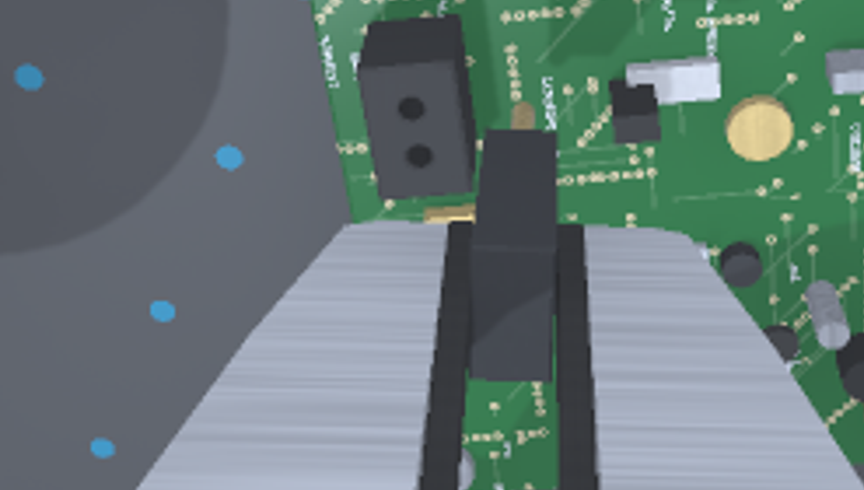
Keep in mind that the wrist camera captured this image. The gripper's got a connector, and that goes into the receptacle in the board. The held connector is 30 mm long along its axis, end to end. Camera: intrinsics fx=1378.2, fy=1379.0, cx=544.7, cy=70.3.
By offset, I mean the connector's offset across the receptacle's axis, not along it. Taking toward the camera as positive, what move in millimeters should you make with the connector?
-2.7 mm
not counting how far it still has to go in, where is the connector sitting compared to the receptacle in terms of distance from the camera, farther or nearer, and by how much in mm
nearer, 2.7 mm
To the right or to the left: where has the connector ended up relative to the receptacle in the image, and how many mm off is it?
To the right, 9.9 mm
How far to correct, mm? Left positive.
9.9 mm
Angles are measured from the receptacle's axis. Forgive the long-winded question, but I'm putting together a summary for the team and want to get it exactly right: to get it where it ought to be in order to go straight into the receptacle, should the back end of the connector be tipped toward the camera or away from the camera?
Away
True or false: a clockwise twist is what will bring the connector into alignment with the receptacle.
False
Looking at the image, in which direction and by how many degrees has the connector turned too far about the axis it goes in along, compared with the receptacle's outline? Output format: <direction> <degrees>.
clockwise 8
